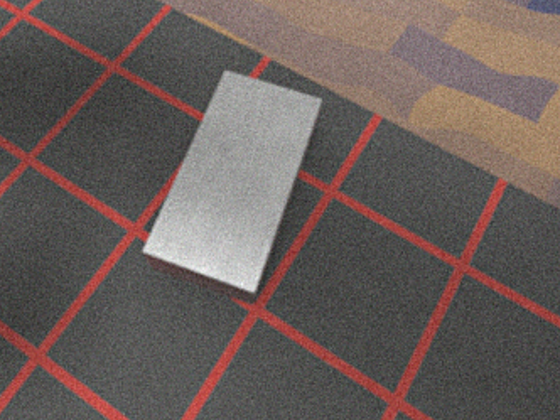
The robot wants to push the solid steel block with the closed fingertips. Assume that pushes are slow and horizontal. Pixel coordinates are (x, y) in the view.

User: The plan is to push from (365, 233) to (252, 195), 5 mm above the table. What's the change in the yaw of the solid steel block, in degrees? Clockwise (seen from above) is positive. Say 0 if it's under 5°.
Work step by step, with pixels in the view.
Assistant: In the view, it goes mostly left.
The center of mass is at (238, 182). Projected to the push's height, it's at (238, 189).
The push's line passes through the center of mass.
Pushing left, through the center of mass, slides it with almost no turn.
Answer: 0
